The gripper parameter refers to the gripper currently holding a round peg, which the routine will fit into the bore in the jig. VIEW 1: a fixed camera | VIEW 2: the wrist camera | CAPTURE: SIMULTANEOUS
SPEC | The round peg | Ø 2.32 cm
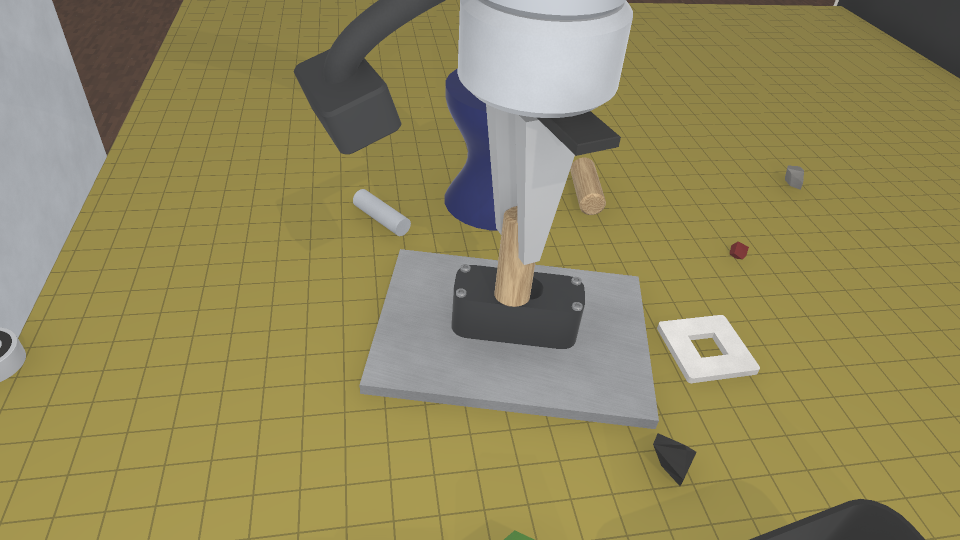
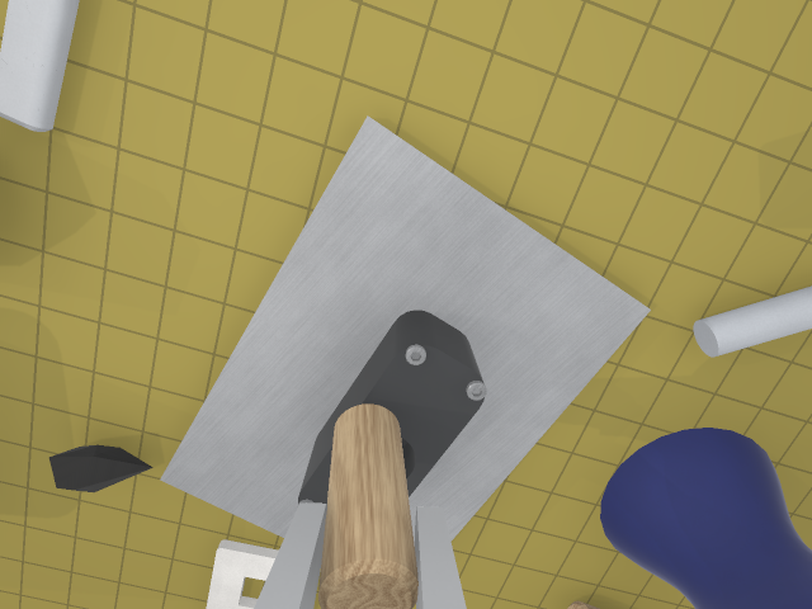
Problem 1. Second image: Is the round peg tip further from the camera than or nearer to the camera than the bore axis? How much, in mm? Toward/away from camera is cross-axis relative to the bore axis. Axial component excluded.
Nearer, 14 mm
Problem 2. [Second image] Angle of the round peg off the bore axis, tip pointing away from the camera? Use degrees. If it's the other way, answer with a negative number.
-3
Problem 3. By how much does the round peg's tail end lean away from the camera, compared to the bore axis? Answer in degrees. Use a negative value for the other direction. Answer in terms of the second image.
3
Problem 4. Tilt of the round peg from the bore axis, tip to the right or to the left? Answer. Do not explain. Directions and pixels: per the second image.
Left
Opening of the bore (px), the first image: [526, 287]
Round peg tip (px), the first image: [511, 297]
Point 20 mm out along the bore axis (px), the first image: [529, 264]
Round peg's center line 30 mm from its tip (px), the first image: [517, 259]
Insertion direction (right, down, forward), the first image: [-0.07, 0.75, 0.65]
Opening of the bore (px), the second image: [383, 460]
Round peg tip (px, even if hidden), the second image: [367, 428]
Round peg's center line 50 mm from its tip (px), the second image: [368, 552]
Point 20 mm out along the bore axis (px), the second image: [381, 499]
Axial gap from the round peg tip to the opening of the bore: 1 mm
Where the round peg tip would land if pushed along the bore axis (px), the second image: [367, 426]
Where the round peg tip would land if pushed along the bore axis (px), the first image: [511, 298]
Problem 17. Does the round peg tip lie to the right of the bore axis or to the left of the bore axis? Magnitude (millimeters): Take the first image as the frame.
Left, 8 mm
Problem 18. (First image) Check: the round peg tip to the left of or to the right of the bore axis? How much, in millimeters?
Left, 8 mm
